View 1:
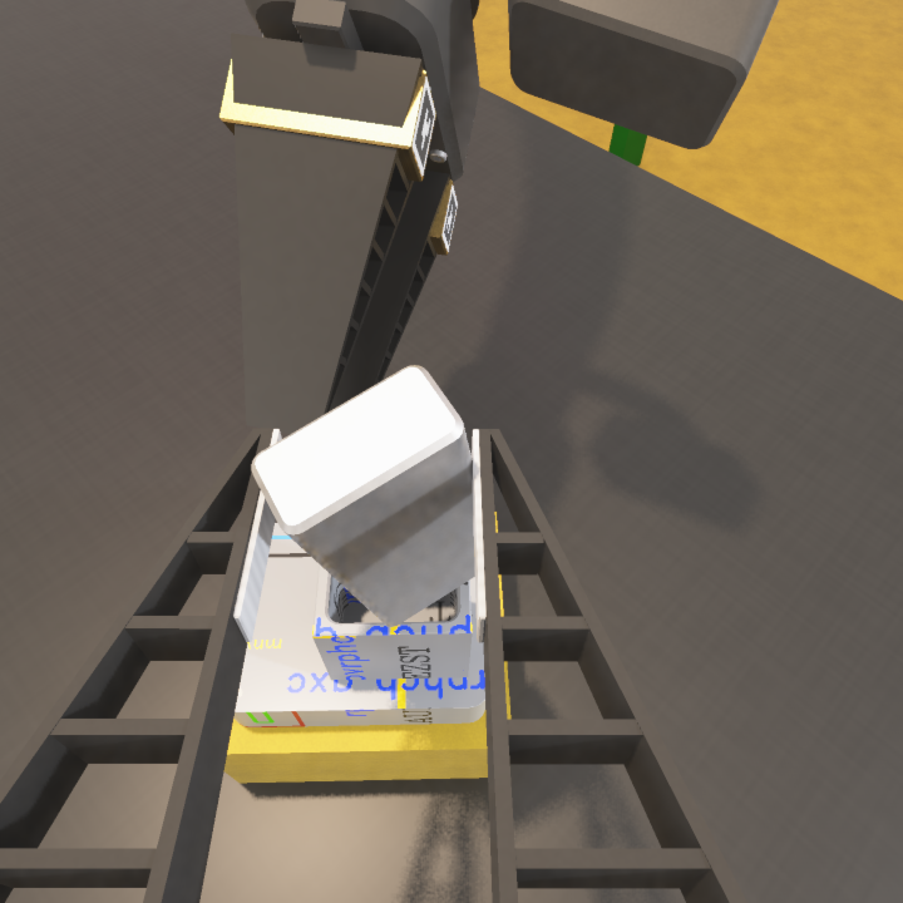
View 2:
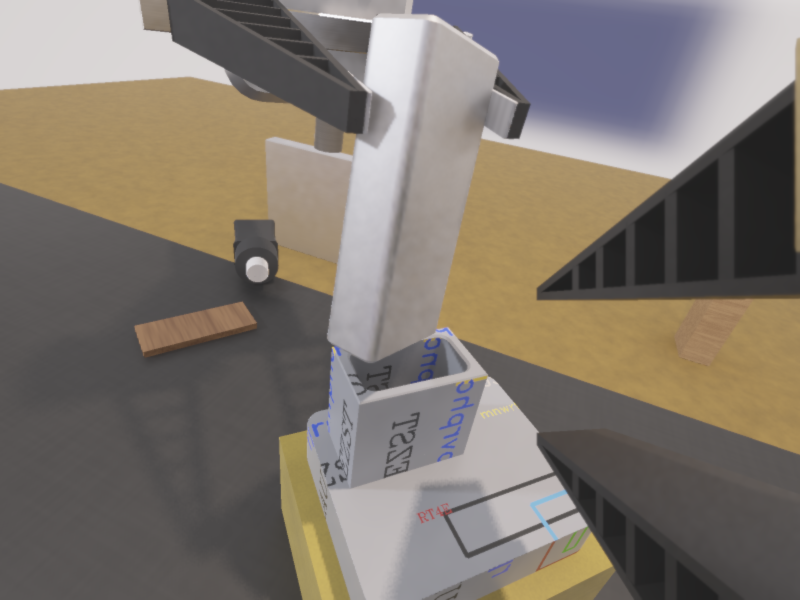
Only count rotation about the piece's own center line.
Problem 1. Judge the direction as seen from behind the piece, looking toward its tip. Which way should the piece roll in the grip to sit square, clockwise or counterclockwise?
clockwise
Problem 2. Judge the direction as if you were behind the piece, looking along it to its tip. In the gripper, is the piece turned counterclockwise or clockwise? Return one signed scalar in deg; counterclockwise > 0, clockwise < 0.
31
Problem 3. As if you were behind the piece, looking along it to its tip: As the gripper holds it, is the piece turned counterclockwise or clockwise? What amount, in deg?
counterclockwise, 31 deg
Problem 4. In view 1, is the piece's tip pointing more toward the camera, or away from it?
away
